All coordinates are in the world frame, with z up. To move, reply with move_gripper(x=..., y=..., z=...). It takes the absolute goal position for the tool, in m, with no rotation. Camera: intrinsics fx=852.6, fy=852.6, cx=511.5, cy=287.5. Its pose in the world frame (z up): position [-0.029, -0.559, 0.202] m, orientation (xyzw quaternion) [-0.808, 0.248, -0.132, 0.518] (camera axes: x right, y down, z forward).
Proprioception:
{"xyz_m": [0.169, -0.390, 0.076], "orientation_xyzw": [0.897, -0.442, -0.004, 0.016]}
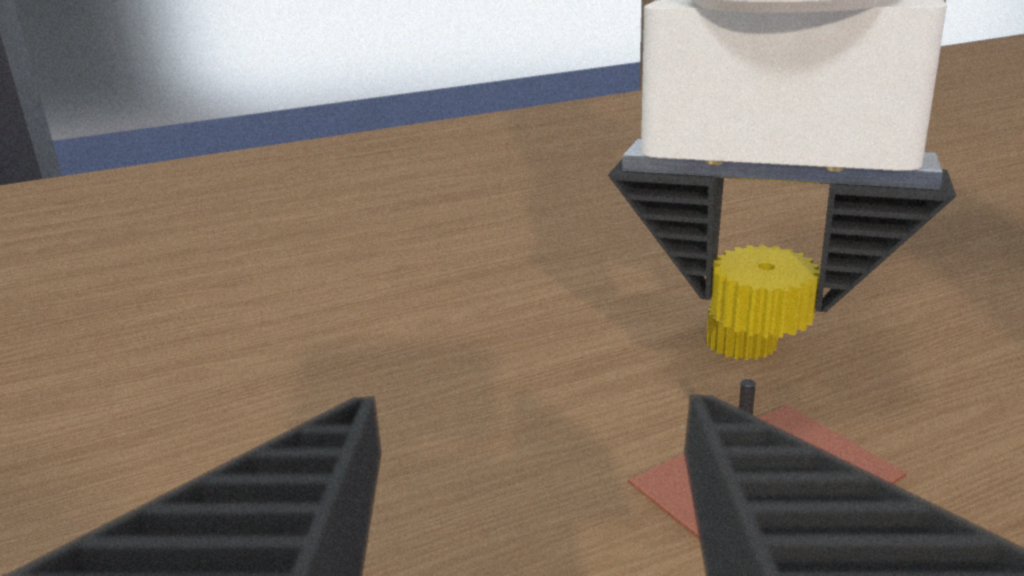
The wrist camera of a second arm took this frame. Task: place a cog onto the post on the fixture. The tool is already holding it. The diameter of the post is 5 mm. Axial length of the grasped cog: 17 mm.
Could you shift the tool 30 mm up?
move_gripper(x=0.169, y=-0.390, z=0.106)

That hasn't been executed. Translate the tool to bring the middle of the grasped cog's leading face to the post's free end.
move_gripper(x=0.168, y=-0.388, z=0.049)
